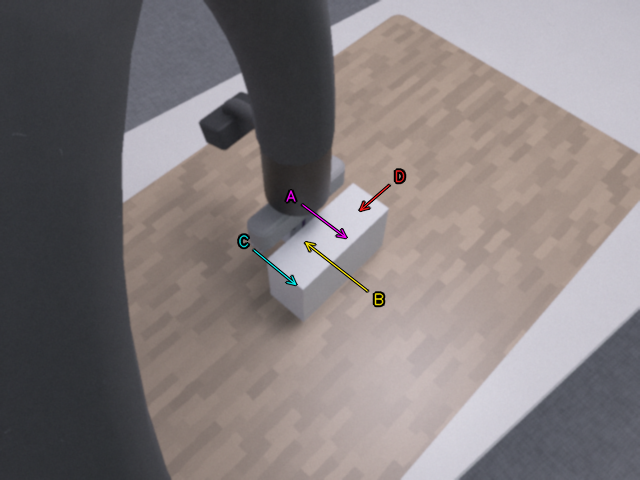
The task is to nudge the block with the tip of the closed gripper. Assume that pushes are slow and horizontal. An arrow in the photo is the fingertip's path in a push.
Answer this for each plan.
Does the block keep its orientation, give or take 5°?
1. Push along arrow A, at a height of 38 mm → No
